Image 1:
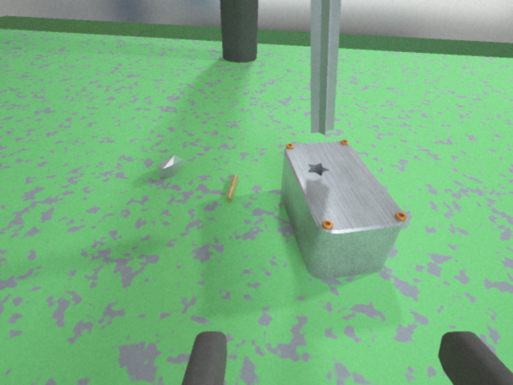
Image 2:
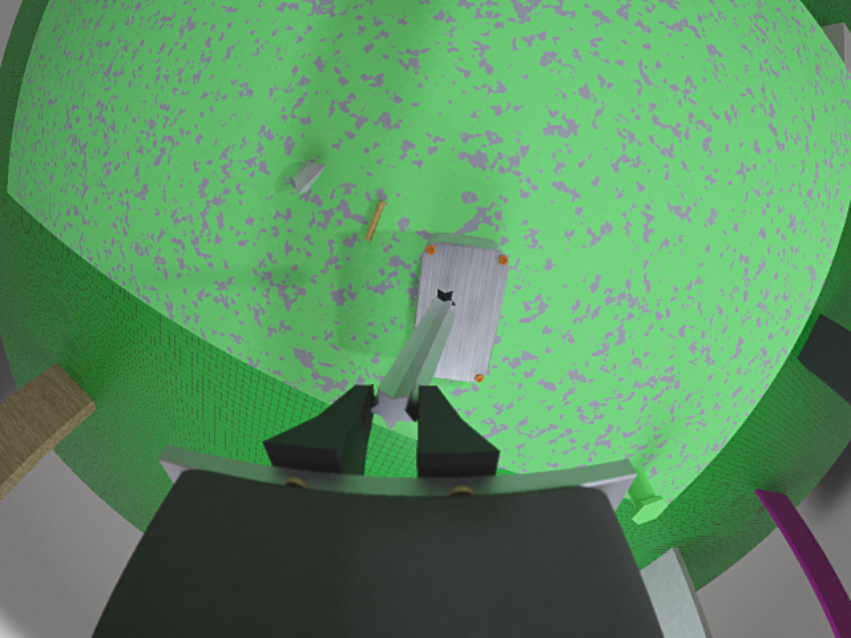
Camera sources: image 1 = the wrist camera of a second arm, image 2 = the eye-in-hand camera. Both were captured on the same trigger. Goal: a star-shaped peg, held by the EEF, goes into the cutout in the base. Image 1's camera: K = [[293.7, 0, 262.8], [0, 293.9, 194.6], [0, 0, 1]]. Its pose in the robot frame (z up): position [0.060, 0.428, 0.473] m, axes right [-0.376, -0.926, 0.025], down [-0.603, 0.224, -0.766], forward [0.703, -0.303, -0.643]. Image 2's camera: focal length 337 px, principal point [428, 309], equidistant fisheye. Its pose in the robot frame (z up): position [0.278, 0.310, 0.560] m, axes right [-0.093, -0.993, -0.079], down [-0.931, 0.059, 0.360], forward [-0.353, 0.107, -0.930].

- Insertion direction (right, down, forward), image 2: [0.08, -0.36, 0.93]

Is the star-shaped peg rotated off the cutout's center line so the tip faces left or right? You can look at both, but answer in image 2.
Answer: Right
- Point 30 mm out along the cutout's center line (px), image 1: [323, 131]

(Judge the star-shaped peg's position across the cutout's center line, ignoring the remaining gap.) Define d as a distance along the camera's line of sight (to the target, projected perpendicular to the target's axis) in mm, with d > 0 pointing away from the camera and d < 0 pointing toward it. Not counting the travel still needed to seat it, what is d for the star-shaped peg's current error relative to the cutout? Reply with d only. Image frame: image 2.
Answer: -4.5

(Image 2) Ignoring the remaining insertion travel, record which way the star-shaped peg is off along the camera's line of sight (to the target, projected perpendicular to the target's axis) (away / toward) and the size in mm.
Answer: Toward, 4.5 mm
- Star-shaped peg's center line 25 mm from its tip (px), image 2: [434, 325]
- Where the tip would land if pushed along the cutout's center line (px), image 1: [315, 165]
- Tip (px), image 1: [320, 129]
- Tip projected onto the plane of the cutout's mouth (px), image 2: [444, 293]
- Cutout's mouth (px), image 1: [317, 168]
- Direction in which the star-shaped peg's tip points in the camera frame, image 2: [0.20, -0.31, 0.93]
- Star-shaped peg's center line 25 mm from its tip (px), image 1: [321, 92]
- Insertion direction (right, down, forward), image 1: [-0.03, 0.77, 0.64]
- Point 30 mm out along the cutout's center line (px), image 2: [442, 317]
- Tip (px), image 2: [442, 309]
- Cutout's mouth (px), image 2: [443, 299]
